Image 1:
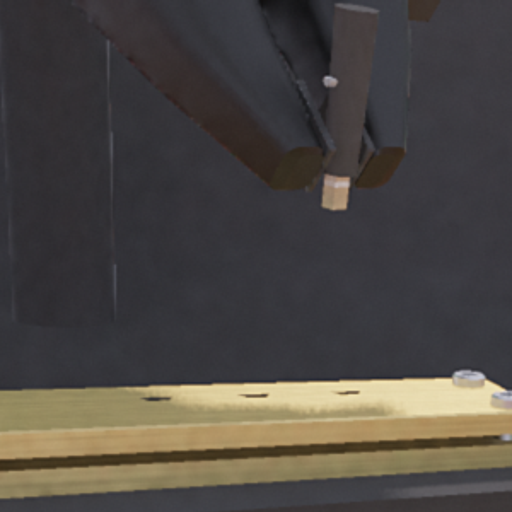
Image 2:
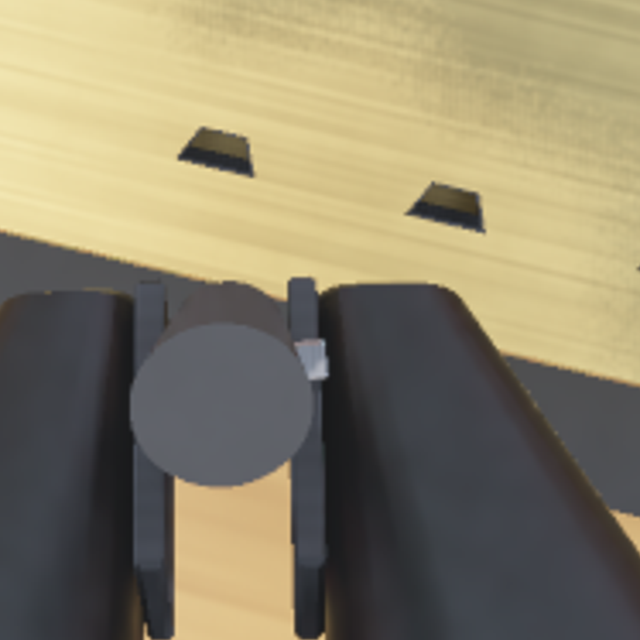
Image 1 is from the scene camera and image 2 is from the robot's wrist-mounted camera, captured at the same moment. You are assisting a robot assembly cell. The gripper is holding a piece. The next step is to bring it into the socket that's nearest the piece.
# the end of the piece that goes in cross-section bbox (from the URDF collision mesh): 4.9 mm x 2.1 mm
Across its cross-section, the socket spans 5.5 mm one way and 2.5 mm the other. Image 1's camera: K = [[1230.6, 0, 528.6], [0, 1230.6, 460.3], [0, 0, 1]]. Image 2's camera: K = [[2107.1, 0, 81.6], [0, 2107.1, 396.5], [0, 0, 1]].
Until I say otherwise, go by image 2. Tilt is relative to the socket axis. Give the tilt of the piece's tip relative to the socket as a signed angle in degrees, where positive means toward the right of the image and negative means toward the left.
-2°
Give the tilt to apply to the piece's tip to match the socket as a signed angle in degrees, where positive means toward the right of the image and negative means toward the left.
+2°
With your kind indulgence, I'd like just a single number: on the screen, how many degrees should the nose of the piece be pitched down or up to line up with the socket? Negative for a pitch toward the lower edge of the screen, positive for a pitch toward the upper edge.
+12°
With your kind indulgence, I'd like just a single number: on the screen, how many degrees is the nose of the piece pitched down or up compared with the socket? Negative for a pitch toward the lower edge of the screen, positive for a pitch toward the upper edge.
-12°
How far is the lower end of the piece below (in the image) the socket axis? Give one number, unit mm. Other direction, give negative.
1.9
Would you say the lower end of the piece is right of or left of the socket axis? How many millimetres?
Right, 2.5 mm
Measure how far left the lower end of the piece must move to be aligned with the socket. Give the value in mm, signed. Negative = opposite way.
2.5
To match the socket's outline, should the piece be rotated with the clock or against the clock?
with
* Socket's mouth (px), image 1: [347, 392]
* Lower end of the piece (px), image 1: [336, 207]
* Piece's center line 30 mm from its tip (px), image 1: [353, 38]
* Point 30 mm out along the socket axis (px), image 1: [352, 234]
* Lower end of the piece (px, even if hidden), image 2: [229, 319]
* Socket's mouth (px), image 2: [219, 150]
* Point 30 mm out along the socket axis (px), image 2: [193, 265]
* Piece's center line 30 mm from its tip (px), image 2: [222, 389]
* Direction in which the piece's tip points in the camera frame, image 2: [0.08, -0.14, 0.99]
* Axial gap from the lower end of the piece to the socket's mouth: 34.6 mm
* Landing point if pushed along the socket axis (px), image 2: [252, 175]
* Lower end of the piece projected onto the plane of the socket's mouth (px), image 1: [330, 391]
